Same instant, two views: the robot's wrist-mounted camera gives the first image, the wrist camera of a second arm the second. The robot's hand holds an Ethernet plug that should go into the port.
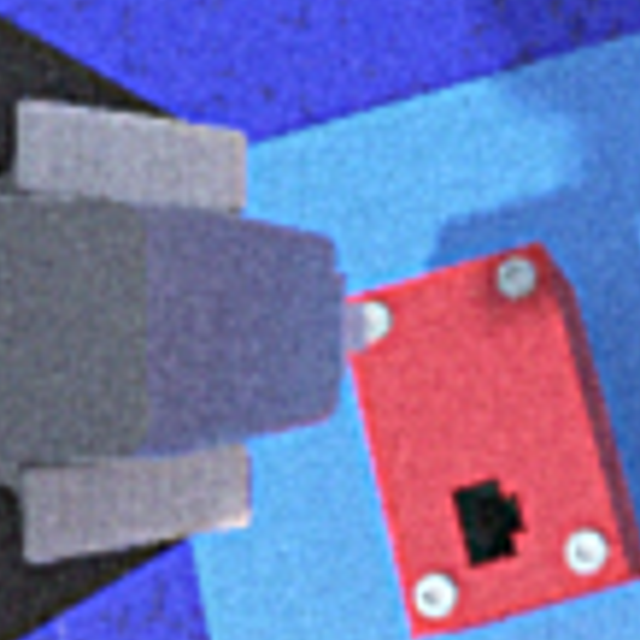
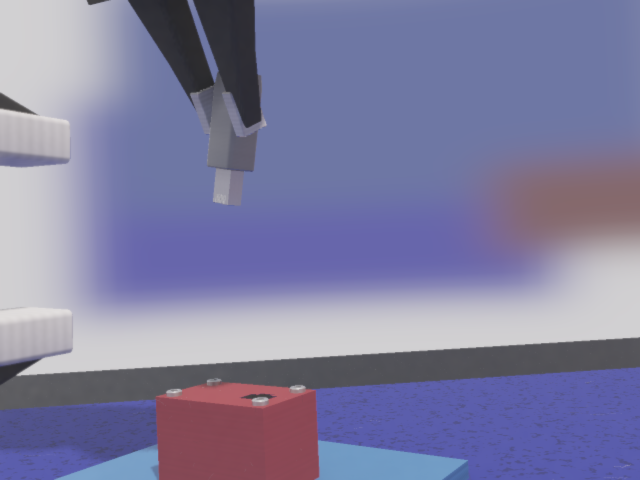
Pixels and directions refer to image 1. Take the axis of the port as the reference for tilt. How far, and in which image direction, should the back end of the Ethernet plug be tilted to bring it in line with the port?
2° to the left
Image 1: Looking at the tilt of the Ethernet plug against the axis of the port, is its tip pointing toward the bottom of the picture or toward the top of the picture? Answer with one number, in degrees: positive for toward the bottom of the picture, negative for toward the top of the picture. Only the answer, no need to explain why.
-11
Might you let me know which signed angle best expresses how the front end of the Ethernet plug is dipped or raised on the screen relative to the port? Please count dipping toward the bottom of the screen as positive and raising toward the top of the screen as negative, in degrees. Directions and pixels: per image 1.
-11°
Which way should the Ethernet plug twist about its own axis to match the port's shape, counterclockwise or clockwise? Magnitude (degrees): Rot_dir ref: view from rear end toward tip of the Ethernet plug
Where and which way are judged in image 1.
16 degrees counterclockwise
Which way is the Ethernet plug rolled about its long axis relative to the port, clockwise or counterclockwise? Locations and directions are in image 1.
Clockwise
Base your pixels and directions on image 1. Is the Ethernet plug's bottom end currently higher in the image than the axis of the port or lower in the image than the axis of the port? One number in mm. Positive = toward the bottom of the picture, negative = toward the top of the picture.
-16
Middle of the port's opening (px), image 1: (484, 522)
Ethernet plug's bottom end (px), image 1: (315, 327)
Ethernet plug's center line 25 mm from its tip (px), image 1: (225, 328)
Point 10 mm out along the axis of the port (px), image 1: (469, 519)
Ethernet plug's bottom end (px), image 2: (226, 204)
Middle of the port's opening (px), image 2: (258, 397)
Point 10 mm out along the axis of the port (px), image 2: (257, 372)
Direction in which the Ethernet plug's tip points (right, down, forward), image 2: [-0.11, 0.99, 0.10]
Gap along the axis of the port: 80 mm
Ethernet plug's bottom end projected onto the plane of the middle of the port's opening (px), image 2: (234, 392)
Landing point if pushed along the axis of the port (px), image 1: (485, 421)
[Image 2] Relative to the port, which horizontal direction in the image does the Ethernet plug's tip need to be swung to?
Right
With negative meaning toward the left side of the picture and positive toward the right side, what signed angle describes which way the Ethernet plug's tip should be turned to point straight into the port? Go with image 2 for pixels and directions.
+8°
